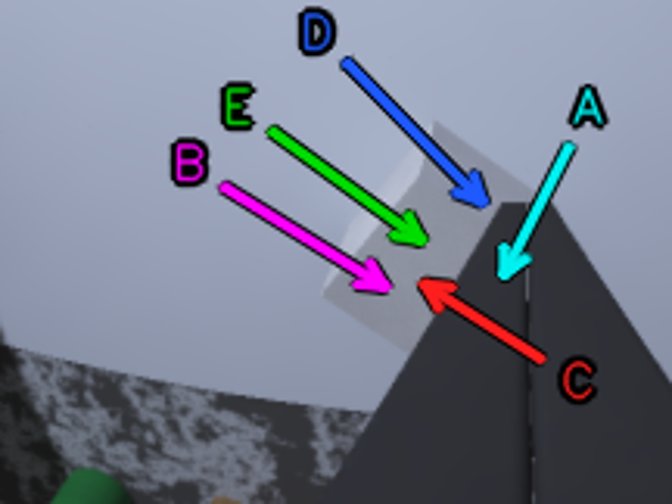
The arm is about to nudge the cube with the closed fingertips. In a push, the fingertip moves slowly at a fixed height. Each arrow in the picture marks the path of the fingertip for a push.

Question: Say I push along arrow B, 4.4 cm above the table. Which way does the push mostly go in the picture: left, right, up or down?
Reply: right

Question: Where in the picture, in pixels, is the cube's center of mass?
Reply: (445, 249)

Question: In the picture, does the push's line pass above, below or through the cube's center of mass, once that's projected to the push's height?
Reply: Below it

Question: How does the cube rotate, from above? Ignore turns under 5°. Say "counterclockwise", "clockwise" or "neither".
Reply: counterclockwise
